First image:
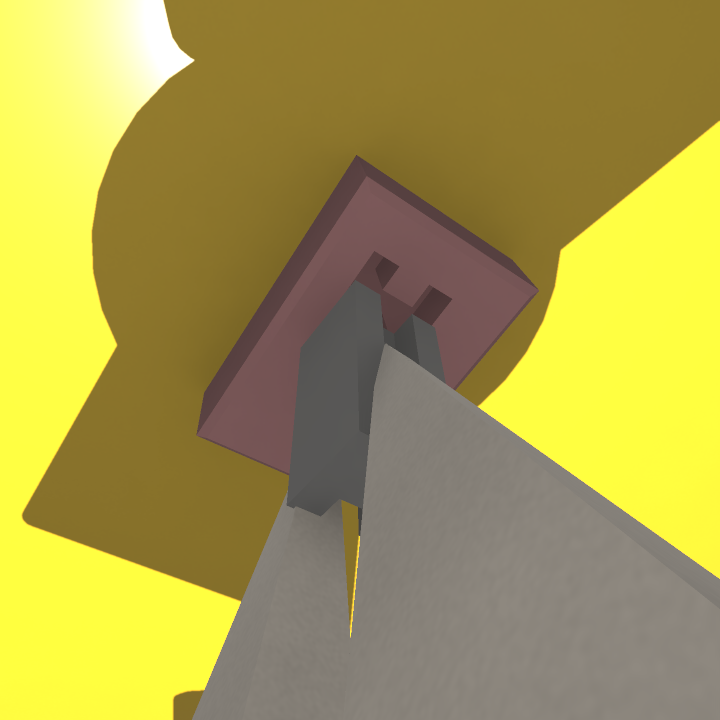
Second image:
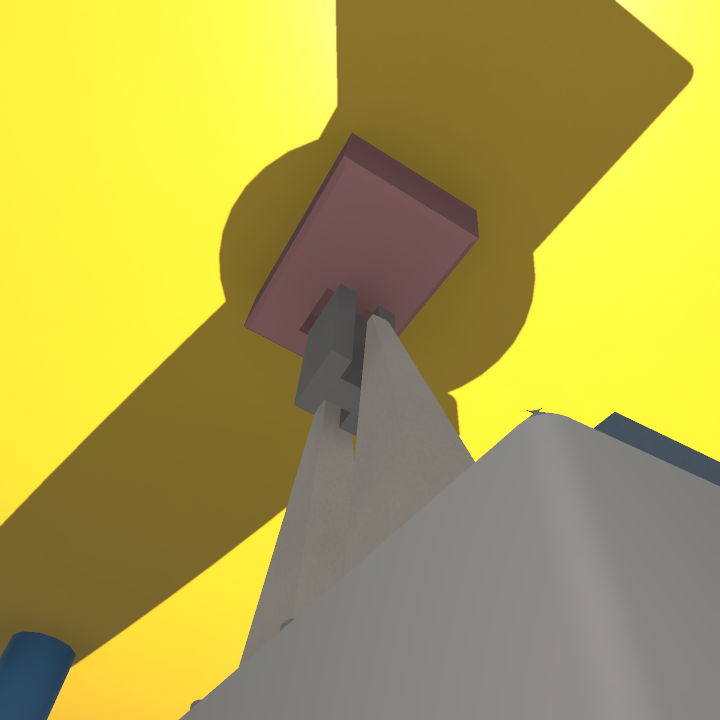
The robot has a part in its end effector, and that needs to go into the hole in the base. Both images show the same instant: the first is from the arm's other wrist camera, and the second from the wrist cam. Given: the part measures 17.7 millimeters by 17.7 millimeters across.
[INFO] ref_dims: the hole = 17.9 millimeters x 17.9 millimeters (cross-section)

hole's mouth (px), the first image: (386, 313)
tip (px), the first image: (367, 337)
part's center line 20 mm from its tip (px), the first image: (370, 412)
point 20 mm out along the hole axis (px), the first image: (404, 368)
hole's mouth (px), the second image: (339, 324)
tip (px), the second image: (351, 323)
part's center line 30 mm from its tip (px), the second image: (346, 380)
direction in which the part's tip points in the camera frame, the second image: [0.03, -0.51, 0.86]
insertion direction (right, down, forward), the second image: [0.11, -0.63, 0.77]
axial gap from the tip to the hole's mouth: 3.6 mm
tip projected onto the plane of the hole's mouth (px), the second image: (352, 315)
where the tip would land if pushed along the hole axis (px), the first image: (364, 328)
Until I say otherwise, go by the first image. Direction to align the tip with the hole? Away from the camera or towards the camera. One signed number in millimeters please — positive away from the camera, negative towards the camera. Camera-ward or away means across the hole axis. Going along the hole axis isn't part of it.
-1.7
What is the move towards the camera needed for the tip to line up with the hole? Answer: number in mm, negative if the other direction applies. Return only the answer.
1.7
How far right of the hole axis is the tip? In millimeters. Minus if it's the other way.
-4.6
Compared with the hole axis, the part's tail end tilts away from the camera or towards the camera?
away
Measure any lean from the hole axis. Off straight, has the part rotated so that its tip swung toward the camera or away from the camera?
Toward the camera
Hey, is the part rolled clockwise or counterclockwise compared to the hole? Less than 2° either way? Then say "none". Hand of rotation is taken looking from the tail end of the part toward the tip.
none
